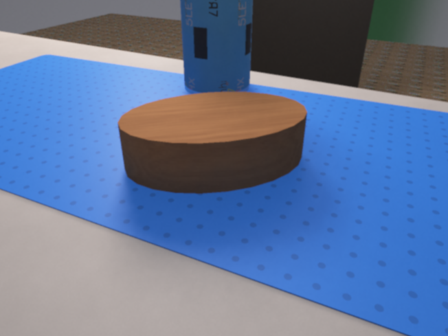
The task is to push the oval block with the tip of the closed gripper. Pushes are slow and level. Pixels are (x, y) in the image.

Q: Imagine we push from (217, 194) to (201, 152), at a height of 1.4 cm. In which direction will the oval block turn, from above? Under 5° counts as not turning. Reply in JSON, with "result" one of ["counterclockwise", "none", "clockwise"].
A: {"result": "clockwise"}
